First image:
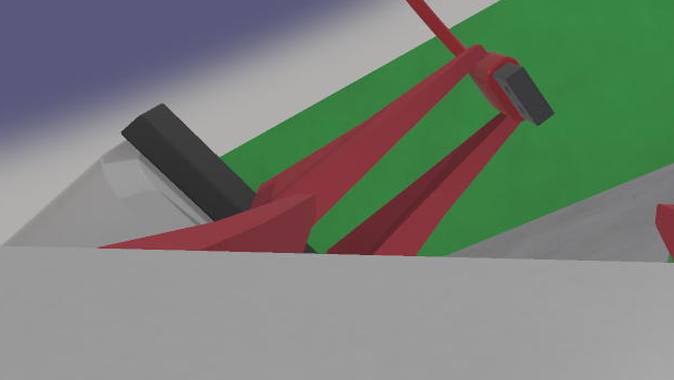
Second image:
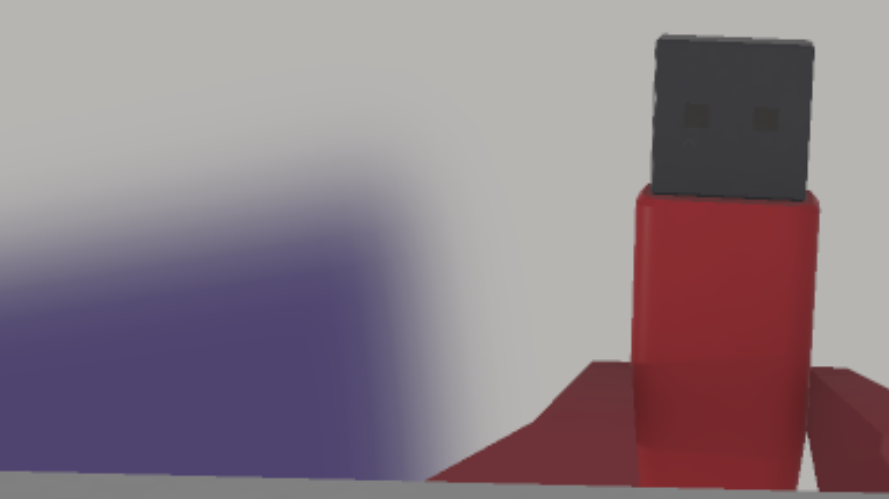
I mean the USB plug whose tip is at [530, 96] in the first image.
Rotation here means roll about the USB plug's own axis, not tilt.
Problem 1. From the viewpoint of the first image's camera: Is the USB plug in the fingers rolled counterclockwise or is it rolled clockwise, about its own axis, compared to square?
clockwise
